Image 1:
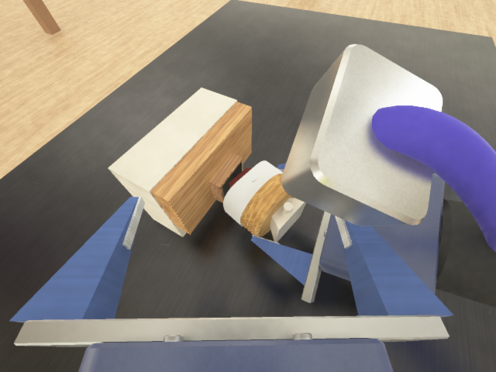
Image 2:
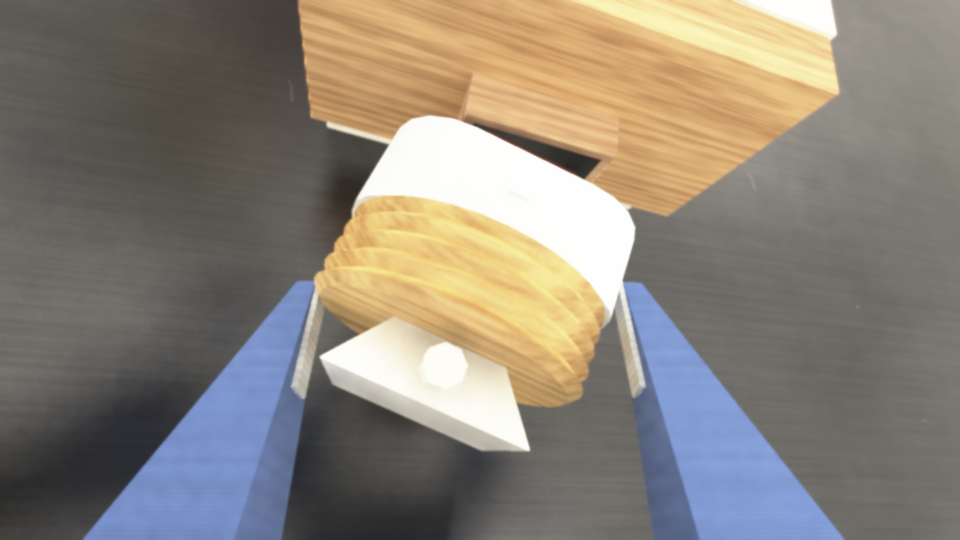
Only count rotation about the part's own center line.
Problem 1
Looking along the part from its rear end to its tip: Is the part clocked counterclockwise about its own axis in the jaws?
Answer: no
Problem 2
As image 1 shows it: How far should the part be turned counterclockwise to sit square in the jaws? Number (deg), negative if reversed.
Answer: 12
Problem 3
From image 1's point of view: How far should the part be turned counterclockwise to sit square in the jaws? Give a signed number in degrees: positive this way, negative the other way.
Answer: 12
